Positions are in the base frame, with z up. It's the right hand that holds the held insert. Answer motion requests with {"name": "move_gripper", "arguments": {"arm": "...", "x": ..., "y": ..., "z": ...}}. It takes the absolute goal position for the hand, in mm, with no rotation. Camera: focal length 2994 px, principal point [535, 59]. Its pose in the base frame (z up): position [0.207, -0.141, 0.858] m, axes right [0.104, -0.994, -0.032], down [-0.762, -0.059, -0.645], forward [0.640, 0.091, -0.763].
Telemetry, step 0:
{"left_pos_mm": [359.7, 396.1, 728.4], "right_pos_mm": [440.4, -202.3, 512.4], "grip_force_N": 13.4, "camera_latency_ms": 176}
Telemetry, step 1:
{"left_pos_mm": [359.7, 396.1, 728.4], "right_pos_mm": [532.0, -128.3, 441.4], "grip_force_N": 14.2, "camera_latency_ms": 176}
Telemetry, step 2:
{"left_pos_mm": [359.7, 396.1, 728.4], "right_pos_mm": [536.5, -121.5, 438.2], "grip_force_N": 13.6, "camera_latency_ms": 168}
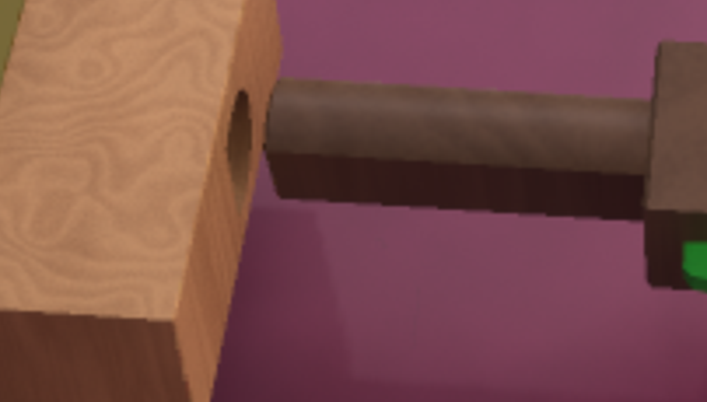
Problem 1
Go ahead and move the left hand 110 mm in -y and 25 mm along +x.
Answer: {"name": "move_gripper", "arguments": {"arm": "left", "x": 384.7, "y": 286.1, "z": 728.4}}
